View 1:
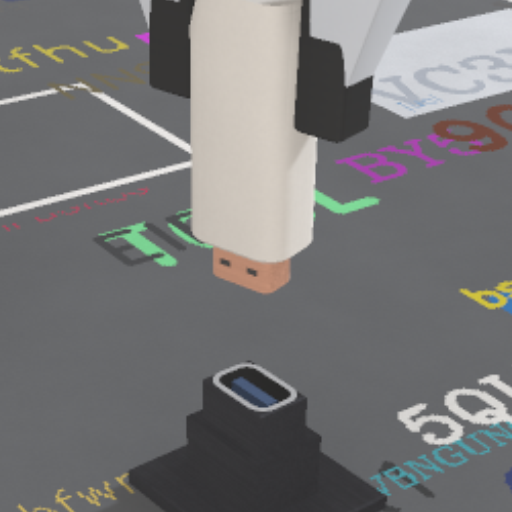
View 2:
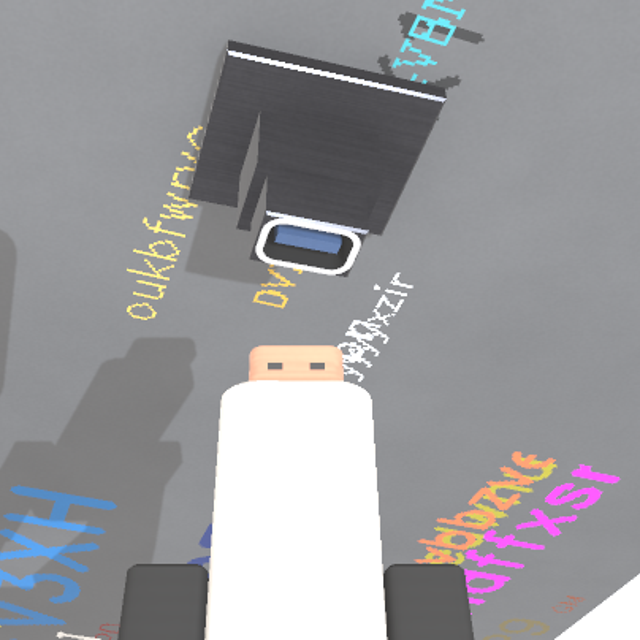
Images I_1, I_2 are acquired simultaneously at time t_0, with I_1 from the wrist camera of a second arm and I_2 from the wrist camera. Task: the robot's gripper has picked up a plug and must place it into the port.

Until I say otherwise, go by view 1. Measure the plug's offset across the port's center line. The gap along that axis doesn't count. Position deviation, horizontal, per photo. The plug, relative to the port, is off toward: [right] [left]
Left
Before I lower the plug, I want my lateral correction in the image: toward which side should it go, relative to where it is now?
The right.
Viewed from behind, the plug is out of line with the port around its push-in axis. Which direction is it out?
Counterclockwise
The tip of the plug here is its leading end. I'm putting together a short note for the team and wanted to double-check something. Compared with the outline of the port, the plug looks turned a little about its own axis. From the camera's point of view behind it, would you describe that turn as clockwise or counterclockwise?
Counterclockwise
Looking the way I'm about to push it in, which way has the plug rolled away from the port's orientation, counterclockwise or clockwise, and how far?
Counterclockwise, 15°.
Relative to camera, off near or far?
Far
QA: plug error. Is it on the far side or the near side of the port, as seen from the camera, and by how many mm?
Far side, 1 mm
